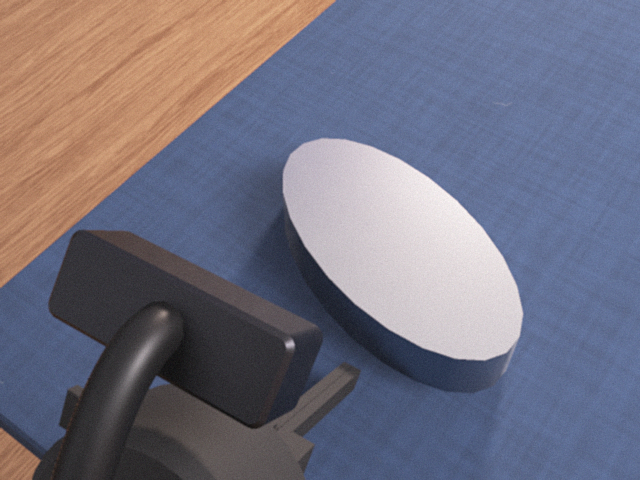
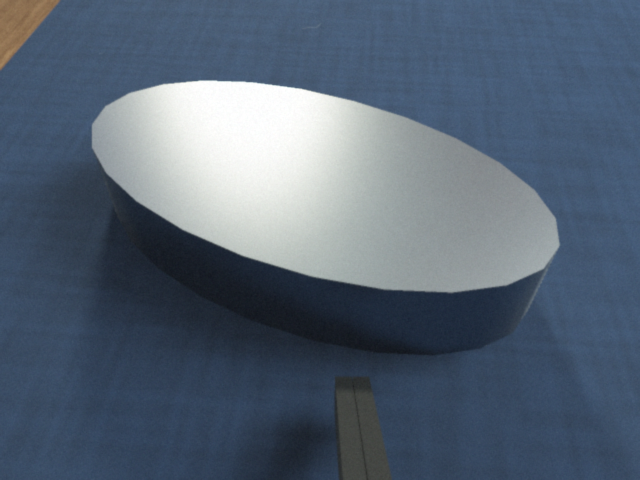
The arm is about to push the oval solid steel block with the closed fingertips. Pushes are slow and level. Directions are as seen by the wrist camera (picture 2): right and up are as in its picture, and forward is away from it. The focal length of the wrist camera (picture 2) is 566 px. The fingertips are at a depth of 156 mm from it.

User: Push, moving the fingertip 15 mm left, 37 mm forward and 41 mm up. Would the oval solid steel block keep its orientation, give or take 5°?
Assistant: Yes

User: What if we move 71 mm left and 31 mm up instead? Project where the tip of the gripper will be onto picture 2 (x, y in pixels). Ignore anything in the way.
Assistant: (93, 279)

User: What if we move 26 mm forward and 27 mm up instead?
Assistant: (347, 287)

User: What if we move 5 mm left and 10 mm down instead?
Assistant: (332, 428)

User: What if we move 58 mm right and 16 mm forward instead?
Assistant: (538, 379)
